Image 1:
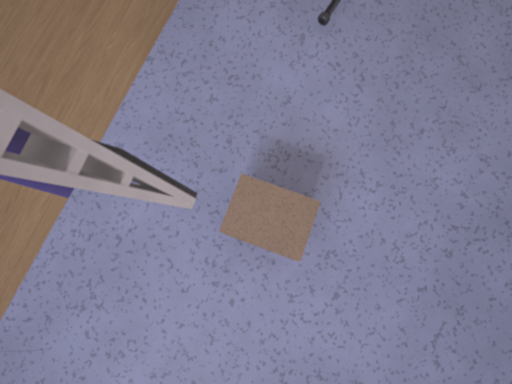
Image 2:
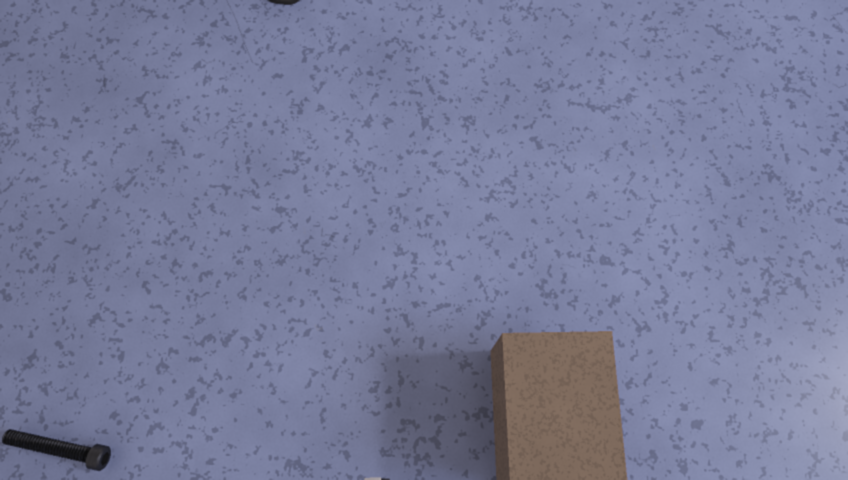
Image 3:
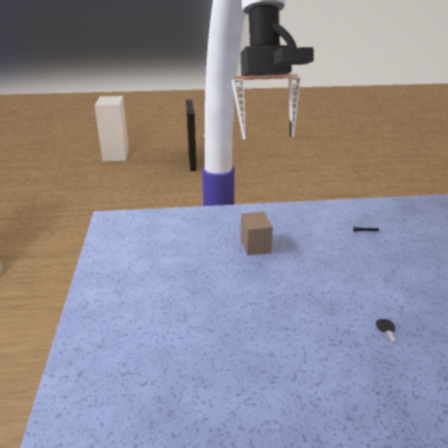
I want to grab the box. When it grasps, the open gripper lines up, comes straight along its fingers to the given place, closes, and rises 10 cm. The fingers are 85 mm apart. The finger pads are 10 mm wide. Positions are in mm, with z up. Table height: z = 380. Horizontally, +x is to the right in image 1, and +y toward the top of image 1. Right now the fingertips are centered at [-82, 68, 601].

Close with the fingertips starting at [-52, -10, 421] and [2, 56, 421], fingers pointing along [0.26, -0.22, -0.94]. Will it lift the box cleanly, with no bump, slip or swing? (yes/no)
no
